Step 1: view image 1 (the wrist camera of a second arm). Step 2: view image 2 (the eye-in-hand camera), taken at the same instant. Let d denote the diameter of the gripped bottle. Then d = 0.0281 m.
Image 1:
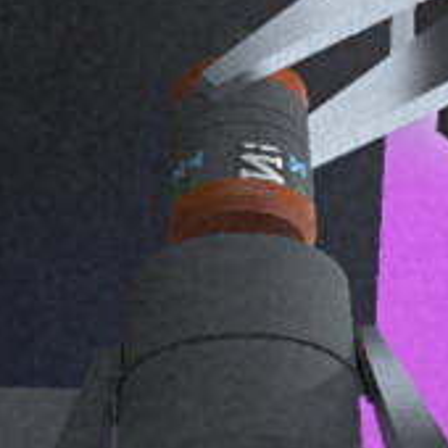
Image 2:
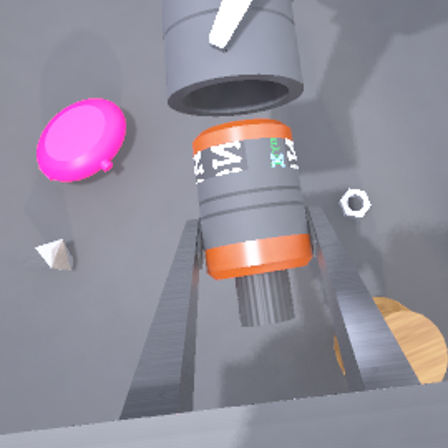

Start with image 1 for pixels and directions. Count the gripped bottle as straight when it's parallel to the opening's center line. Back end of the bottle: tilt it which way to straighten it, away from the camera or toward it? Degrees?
Away from the camera, 2°
